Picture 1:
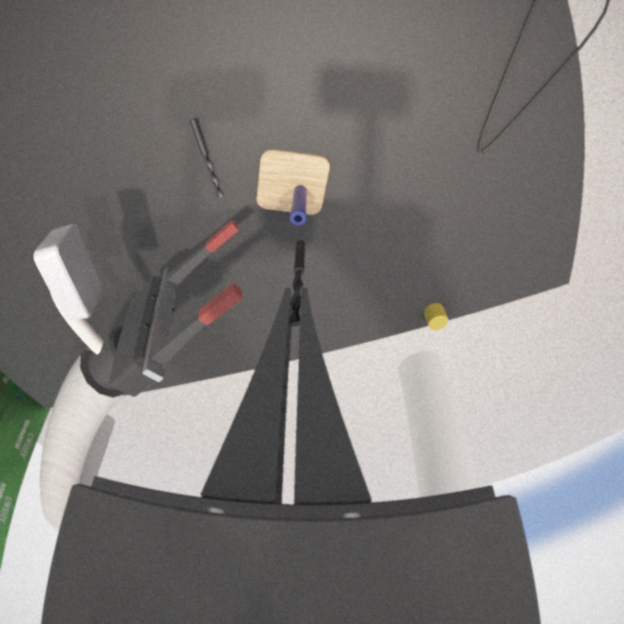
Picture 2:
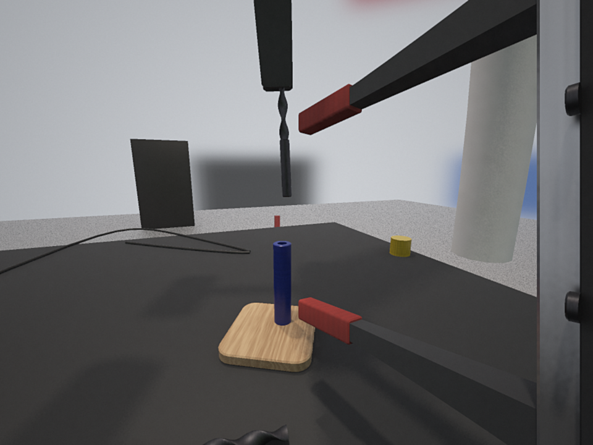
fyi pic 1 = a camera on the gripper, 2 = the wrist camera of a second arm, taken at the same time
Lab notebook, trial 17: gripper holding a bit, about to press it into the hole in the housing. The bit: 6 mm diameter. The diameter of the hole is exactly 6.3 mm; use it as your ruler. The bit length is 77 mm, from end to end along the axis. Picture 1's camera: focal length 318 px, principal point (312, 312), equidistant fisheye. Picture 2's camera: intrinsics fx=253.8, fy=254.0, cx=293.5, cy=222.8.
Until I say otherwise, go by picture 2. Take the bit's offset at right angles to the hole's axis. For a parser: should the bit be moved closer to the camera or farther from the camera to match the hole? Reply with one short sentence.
It should be moved closer to the camera.

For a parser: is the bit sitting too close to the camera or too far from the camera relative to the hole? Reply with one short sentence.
It is too far from the camera.

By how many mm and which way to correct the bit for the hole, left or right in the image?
3.3 mm left

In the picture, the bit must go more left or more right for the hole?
More left

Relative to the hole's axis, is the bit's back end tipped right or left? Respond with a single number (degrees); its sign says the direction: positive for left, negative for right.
+2

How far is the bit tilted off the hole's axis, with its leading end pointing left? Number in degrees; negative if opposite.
-2

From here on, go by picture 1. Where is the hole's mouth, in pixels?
(297, 218)

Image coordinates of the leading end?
(300, 243)

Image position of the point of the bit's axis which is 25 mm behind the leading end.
(299, 263)

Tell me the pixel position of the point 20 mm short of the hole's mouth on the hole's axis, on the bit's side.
(296, 231)

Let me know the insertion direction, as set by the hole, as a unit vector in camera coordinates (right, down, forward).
[0.00, -0.69, 0.73]

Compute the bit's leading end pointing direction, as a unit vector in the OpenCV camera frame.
[0.00, -0.65, 0.76]

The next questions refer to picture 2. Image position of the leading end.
(287, 196)

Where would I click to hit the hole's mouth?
(282, 243)

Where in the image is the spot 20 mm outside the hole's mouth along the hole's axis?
(281, 212)

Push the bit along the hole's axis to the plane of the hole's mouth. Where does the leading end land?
(287, 242)

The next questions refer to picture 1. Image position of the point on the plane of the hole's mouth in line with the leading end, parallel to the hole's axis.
(301, 222)
